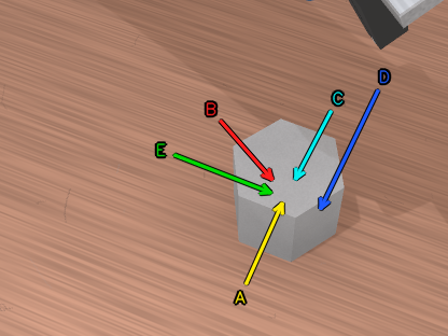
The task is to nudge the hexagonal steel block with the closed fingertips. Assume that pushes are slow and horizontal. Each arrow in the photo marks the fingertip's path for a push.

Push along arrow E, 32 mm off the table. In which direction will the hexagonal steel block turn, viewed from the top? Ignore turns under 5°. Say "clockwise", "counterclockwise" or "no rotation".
counterclockwise

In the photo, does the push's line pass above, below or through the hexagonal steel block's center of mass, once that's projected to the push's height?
Below it

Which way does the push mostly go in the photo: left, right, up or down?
right

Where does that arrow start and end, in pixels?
From (175, 155) to (270, 192)
